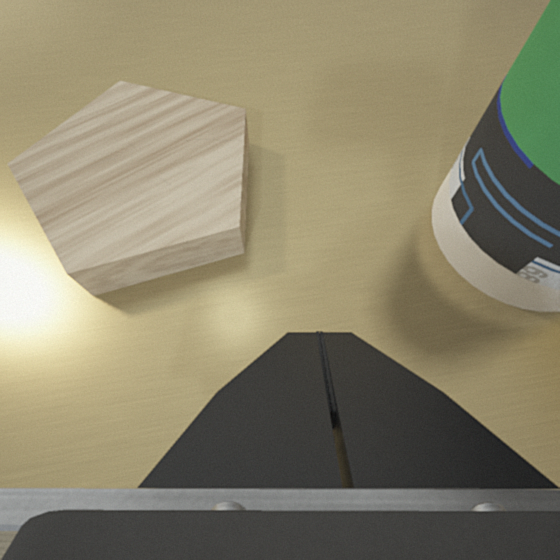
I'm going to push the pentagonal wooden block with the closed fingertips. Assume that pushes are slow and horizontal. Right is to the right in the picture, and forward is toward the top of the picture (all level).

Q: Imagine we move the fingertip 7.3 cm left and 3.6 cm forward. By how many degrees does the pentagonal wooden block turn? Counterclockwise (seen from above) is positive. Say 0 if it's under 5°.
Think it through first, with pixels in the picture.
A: The push goes from (318, 338) to (81, 227).
In the picture, it goes mostly left.
The center of mass is at (145, 179). Projected to the push's height, it's at (143, 175).
The push's line passes below the center of mass.
Pushing left, below the center of mass, turns it clockwise.
Answer: -29

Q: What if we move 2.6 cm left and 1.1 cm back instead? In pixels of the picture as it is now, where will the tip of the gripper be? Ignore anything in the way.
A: (221, 379)
